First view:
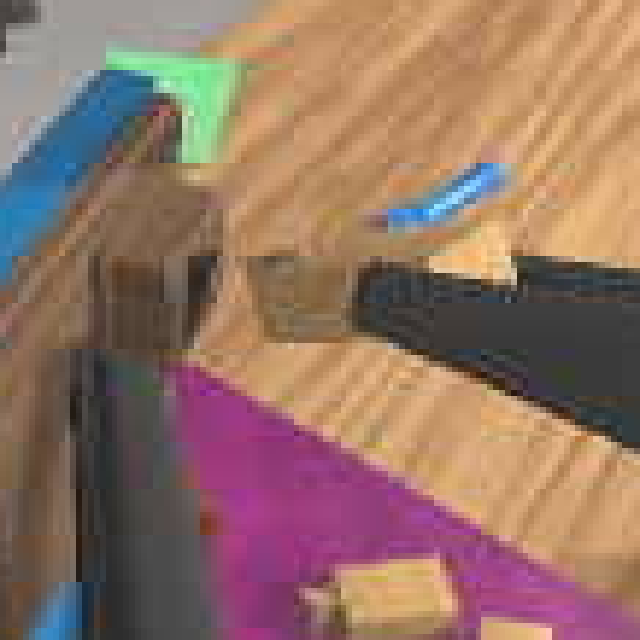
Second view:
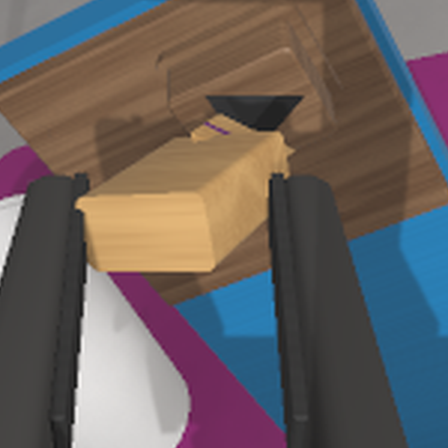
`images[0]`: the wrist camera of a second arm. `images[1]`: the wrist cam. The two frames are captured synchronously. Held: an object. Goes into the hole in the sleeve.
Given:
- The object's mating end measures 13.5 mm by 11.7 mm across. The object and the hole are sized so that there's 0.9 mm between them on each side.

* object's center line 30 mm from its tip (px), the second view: (165, 217)
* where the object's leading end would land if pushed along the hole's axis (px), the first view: (199, 272)
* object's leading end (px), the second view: (250, 152)
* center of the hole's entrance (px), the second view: (252, 118)
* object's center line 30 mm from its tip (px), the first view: (436, 278)
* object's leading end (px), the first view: (269, 290)
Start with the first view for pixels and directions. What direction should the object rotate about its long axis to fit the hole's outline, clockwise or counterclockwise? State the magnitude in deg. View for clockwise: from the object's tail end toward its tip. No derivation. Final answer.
counterclockwise, 12°
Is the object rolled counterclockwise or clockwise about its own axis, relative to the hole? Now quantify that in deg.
clockwise, 12°
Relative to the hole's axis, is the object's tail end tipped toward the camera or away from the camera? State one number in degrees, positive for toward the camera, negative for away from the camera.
31
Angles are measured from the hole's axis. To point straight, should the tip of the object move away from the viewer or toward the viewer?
toward
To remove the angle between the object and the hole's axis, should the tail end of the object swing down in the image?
yes
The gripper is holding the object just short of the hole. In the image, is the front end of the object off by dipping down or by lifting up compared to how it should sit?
down
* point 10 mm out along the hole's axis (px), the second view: (256, 157)
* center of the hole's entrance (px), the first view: (199, 283)
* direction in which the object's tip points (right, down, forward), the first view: [-0.61, -0.02, 0.79]
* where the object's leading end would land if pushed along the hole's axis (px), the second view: (247, 109)
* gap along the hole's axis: 0.011 m
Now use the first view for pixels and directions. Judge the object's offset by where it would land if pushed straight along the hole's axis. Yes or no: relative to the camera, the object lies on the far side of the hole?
No
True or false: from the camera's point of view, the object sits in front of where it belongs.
True
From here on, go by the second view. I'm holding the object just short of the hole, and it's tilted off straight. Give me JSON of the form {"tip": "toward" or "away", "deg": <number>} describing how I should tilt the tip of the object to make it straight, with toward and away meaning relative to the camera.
{"tip": "toward", "deg": 25}
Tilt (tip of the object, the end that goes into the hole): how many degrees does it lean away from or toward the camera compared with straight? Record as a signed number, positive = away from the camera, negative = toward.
25°
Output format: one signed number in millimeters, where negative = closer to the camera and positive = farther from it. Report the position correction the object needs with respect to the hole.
2
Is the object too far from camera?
No
